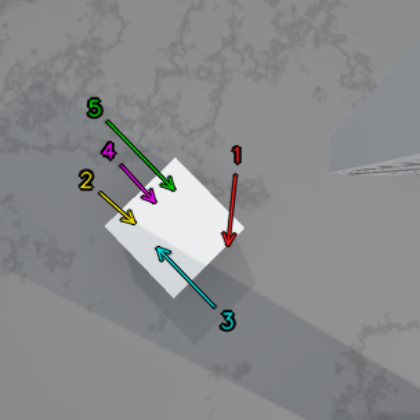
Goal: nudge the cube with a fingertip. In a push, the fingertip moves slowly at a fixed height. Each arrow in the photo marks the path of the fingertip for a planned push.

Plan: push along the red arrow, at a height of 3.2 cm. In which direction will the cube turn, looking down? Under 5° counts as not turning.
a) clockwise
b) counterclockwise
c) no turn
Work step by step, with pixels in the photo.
The push goes from (235, 175) to (227, 244).
In the photo, it goes mostly down.
The center of mass is at (174, 225).
The push's line passes right of the center of mass.
Pushing down, right of the center of mass, turns it clockwise.
Answer: a
